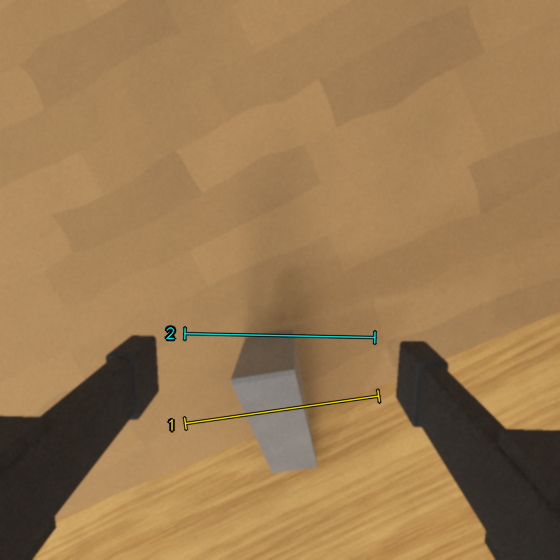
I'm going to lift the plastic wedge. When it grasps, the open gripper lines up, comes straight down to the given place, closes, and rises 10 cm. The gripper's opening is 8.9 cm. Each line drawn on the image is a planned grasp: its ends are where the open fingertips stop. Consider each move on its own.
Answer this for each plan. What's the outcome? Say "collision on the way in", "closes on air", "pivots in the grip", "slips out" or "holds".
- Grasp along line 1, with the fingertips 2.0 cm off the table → holds
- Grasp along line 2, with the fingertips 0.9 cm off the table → holds
